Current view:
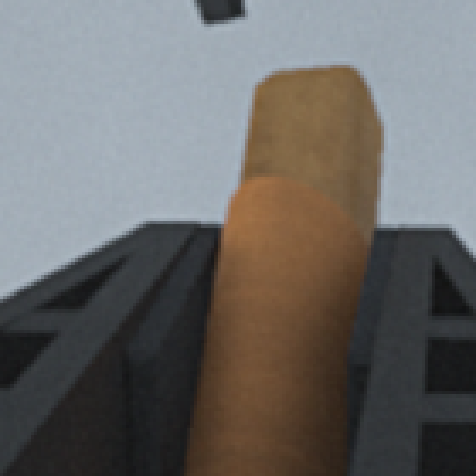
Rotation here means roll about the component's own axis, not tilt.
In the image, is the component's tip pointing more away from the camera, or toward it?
Away
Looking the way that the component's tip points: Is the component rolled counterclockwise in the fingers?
Yes
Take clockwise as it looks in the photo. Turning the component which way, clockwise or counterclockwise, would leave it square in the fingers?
Clockwise
